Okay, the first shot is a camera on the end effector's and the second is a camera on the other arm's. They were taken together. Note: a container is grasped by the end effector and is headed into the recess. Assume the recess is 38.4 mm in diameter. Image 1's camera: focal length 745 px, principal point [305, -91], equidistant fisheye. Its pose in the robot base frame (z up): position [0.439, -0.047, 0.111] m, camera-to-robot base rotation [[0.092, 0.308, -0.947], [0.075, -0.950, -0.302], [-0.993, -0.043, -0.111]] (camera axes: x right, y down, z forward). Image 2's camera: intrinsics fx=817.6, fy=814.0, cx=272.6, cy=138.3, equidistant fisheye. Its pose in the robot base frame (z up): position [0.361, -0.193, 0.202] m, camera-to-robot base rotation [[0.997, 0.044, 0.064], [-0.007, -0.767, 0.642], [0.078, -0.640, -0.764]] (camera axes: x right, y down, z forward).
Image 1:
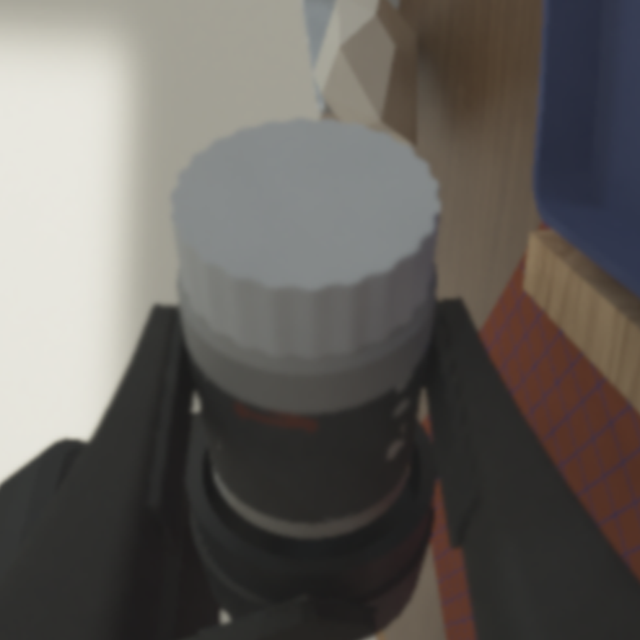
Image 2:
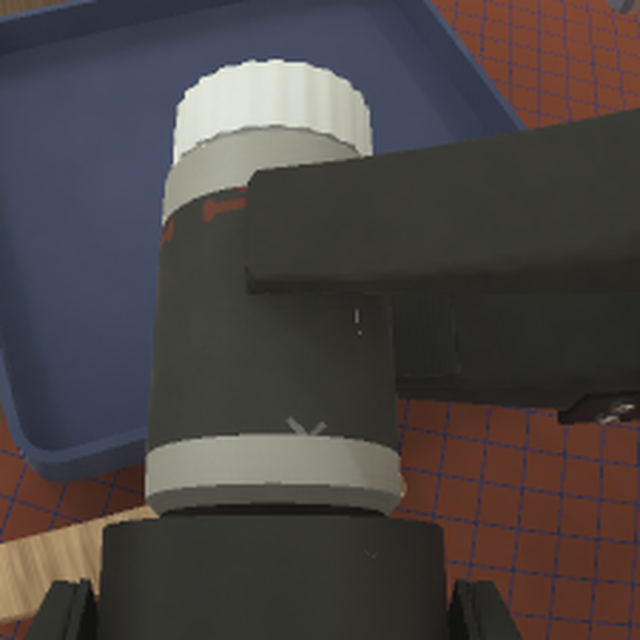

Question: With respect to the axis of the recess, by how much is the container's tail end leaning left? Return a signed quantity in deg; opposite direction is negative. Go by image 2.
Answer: 0
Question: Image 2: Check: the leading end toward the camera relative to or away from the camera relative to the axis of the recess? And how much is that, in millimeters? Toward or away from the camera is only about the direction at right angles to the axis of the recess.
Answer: 0.0 mm
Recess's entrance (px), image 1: [311, 466]
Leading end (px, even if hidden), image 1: [311, 460]
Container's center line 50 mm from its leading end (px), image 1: [307, 274]
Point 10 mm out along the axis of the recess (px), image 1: [310, 439]
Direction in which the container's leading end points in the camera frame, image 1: [0.02, 0.95, 0.31]
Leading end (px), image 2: [273, 520]
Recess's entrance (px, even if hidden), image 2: [273, 538]
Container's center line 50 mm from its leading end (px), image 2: [273, 195]
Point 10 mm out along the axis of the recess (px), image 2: [273, 466]
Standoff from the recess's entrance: 2.5 mm
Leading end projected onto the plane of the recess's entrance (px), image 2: [273, 538]
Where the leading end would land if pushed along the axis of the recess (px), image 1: [311, 466]
